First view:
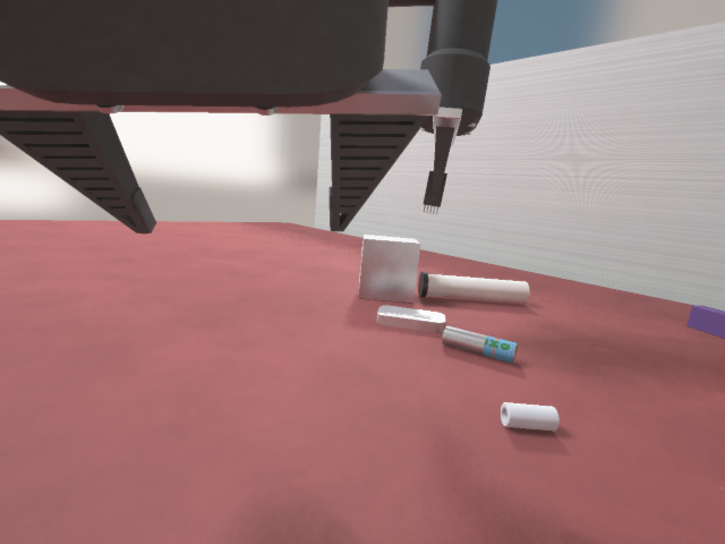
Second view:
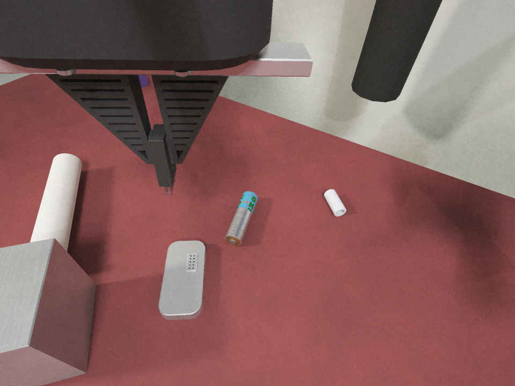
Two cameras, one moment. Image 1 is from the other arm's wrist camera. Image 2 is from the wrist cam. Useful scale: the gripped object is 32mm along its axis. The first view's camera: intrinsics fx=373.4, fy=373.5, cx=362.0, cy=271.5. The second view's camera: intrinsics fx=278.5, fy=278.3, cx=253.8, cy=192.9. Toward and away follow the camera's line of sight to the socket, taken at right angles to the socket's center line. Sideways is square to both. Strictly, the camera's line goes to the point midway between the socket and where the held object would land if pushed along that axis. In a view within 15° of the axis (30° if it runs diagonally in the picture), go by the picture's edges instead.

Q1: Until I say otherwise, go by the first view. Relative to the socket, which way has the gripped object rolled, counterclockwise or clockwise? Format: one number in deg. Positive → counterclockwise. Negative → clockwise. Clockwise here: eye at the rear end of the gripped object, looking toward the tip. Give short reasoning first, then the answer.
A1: Across its tip, its midline runs from (423, 212) to (437, 215)
Matched to the socket, that would run from (423, 212) to (437, 215)
So it's rolled about 0°
=> 0
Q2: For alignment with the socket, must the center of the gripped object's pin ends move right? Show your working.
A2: Tip at (430, 213), socket at (422, 315)
Gap along the axis ≈ 84.1 mm
Pushed straight in, it lands at (417, 315)
Its miss has a component of 4.7 px left
Scale that way ≈ 1.21 px/mm
Offset = 4.7 / 1.21 = 3.9 mm
=> Yes
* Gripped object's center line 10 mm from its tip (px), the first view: (432, 201)
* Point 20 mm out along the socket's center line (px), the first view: (425, 292)
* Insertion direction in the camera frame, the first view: [-0.09, 0.97, 0.20]
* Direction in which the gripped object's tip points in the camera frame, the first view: [-0.16, 0.96, 0.23]
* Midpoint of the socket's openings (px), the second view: (192, 261)
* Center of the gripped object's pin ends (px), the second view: (170, 187)
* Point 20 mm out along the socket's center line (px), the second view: (188, 247)
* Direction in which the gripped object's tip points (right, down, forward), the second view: [-0.05, 0.73, 0.68]
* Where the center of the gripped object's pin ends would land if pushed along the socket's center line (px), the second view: (191, 266)
